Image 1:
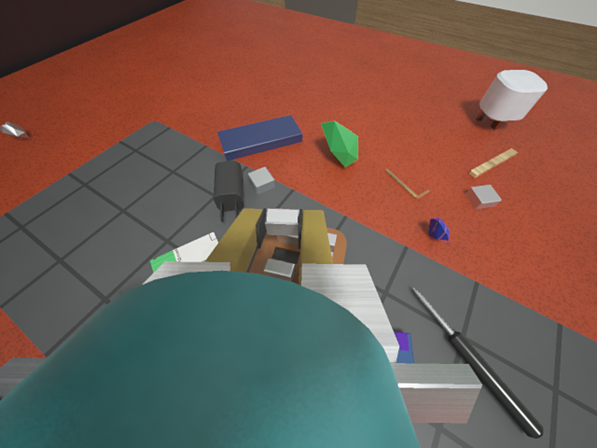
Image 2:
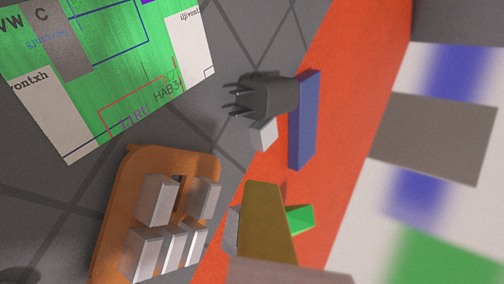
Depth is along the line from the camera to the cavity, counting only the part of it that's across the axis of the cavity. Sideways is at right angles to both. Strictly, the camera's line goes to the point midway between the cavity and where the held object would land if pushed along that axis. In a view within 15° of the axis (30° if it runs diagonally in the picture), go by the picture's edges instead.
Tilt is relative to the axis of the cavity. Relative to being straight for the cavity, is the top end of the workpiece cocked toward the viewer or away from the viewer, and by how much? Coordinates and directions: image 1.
Toward the viewer, 8.2°
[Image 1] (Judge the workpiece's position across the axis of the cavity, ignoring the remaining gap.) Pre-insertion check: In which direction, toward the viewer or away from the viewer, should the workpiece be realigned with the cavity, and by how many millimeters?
Toward the viewer, 1.5 mm
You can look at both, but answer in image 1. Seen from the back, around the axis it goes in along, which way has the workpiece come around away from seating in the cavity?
Counterclockwise
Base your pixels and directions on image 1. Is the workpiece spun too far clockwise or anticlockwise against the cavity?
anticlockwise
